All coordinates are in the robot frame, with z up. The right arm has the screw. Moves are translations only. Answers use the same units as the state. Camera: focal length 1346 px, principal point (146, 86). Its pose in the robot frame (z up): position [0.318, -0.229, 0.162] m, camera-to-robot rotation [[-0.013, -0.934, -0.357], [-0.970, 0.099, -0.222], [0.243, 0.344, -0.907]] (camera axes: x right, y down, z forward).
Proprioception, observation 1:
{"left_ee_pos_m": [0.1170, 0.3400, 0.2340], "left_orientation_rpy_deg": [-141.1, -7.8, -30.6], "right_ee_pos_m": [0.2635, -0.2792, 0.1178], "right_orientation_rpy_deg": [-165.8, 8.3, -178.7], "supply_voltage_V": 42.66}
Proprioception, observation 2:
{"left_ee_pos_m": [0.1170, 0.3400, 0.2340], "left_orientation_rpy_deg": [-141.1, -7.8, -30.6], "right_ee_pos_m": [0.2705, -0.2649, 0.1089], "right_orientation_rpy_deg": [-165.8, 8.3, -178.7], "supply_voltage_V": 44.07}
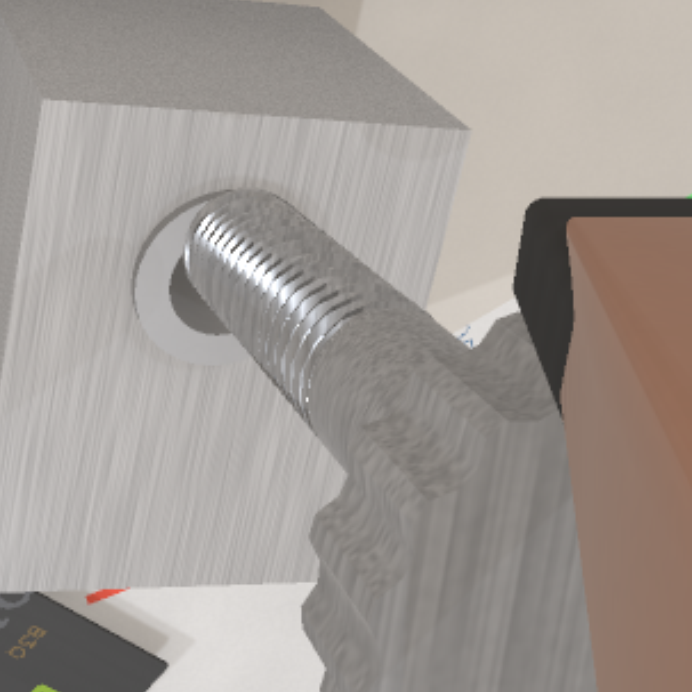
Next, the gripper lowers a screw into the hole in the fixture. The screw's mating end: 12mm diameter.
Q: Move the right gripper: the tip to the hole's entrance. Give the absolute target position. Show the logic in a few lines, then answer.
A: Now at [0.2705, -0.2649, 0.1089]
Move by [-0.0092, -0.0015, -0.0096]
x: 0.2705 - 0.0092 = 0.2613
y: -0.2649 - 0.0015 = -0.2664
z: 0.1089 - 0.0096 = 0.0993
Answer: [0.2613, -0.2664, 0.0993]
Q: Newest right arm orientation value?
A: [-165.8, 8.3, -178.7]
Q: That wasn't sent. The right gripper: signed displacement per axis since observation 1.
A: [0.0070, 0.0143, -0.0089]
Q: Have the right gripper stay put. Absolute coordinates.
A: [0.2705, -0.2649, 0.1089]
